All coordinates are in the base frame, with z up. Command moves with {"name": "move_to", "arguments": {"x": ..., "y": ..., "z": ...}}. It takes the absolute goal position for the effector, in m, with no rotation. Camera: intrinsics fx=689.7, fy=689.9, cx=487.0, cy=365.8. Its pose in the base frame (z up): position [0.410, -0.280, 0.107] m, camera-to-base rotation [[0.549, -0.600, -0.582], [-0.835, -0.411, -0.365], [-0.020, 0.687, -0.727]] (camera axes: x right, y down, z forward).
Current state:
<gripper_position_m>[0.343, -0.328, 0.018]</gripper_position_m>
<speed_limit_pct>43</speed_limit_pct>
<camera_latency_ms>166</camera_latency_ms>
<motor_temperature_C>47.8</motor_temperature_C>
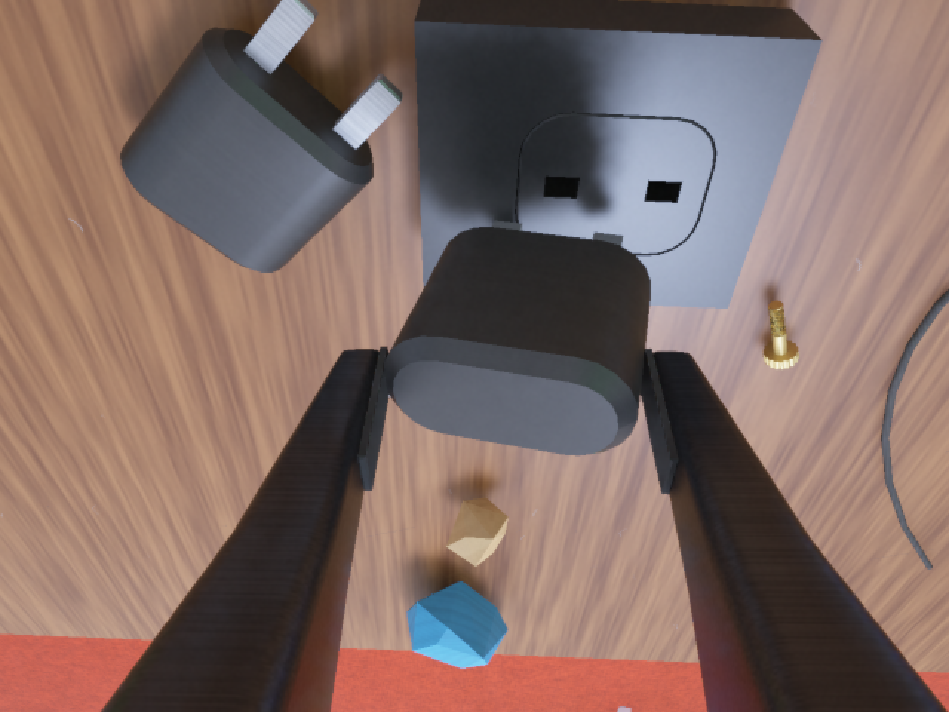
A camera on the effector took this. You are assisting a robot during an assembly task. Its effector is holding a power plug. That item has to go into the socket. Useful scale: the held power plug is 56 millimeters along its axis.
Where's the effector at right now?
[0.343, -0.328, 0.018]
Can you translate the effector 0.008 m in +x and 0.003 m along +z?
{"name": "move_to", "arguments": {"x": 0.351, "y": -0.328, "z": 0.021}}
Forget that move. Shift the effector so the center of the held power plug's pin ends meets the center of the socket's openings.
{"name": "move_to", "arguments": {"x": 0.356, "y": -0.333, "z": 0.014}}
